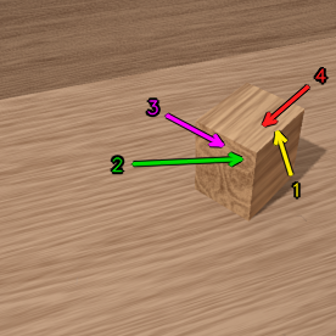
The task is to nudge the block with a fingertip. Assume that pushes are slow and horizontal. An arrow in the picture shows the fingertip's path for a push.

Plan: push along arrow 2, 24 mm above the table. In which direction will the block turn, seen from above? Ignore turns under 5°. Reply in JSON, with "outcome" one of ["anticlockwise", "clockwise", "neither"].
{"outcome": "anticlockwise"}
